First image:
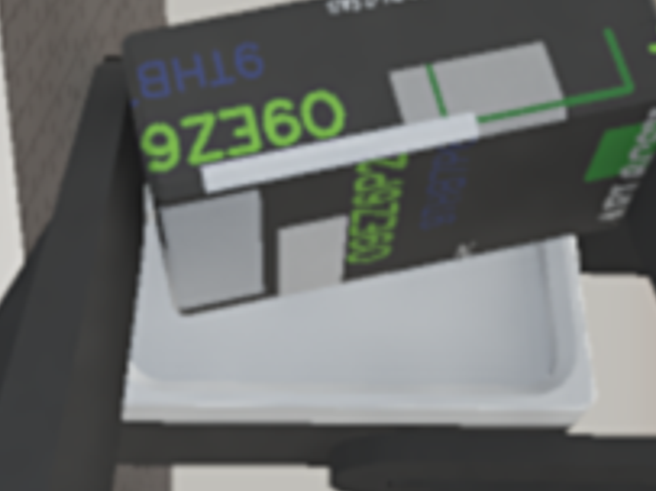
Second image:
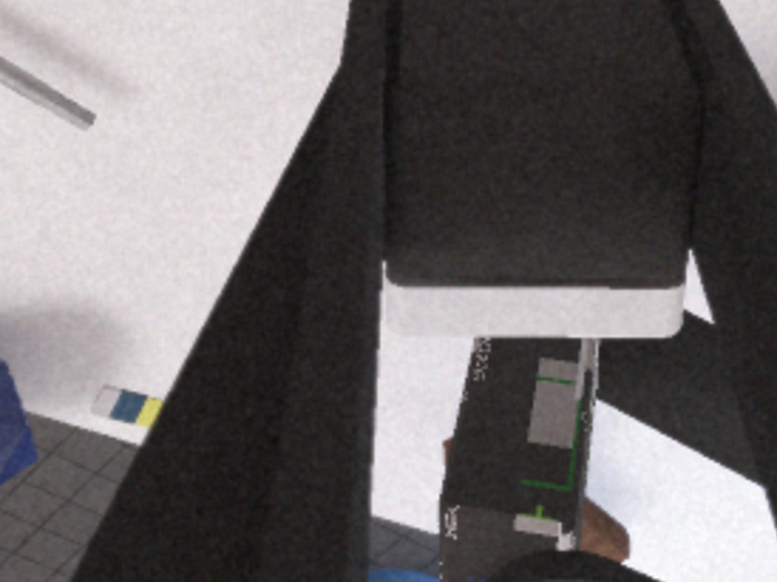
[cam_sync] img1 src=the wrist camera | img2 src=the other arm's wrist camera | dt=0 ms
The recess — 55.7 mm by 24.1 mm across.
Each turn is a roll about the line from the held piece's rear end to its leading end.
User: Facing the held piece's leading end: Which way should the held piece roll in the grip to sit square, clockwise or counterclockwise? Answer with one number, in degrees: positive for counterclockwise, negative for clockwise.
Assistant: 12
